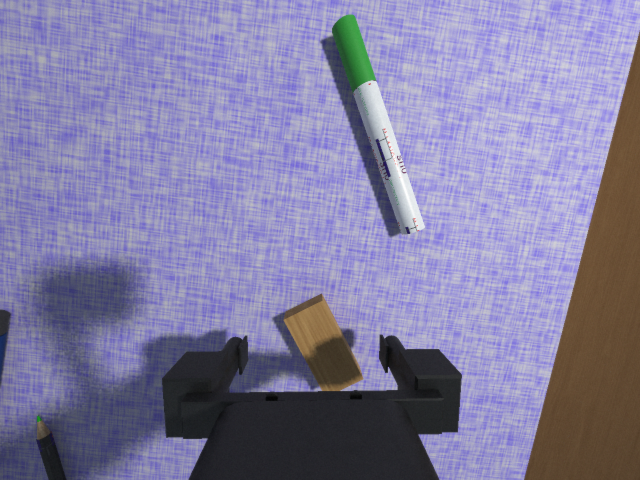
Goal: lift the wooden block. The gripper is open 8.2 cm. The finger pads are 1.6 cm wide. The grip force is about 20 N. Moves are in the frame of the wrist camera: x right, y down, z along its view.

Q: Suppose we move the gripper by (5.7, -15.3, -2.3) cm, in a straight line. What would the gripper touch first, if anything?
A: Nothing
